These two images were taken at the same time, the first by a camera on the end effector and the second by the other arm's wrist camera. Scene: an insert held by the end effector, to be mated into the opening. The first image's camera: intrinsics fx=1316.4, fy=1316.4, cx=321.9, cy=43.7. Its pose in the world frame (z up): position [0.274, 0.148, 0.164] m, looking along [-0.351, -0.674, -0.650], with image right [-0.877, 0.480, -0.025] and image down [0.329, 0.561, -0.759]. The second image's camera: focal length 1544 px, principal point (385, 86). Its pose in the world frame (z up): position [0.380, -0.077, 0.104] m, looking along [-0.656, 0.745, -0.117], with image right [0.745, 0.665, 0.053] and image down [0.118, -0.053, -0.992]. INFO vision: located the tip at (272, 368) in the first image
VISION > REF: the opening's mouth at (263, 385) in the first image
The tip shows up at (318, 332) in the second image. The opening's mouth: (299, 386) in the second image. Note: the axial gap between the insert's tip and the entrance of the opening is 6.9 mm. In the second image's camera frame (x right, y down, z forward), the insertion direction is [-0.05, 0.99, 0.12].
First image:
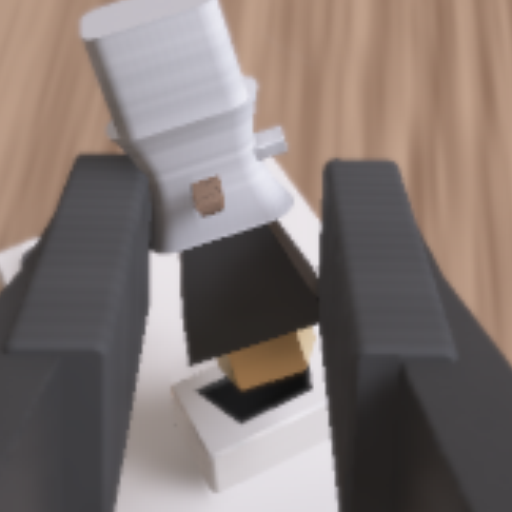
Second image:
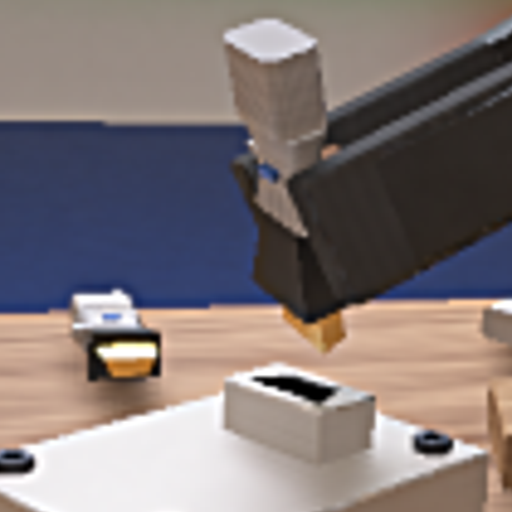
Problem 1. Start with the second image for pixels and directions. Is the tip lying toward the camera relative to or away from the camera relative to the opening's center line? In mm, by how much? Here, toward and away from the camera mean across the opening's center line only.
away, 2 mm
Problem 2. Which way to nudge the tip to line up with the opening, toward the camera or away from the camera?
toward
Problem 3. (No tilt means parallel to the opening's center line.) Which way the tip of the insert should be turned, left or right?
It should be turned to the left.
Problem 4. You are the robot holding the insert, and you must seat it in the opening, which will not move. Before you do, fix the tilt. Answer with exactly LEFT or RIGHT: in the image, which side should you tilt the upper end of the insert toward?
RIGHT
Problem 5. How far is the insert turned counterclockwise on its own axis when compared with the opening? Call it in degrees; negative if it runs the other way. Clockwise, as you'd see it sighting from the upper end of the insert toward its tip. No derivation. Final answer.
-16
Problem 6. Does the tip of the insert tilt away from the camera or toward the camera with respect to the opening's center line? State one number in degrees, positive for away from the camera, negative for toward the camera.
18
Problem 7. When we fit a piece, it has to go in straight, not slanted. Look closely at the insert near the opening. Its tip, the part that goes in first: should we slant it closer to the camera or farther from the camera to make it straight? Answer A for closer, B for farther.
A
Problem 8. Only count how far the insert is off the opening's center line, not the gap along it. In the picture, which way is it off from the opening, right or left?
right
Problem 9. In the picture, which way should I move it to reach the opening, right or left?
left
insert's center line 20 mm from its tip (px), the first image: (218, 213)
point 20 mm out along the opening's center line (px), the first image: (253, 269)
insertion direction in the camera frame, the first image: [0.03, 0.76, 0.65]
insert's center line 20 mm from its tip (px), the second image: (296, 204)
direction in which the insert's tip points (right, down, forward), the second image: [0.12, 0.90, 0.41]
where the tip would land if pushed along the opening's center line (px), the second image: (315, 382)
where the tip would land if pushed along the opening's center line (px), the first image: (275, 406)
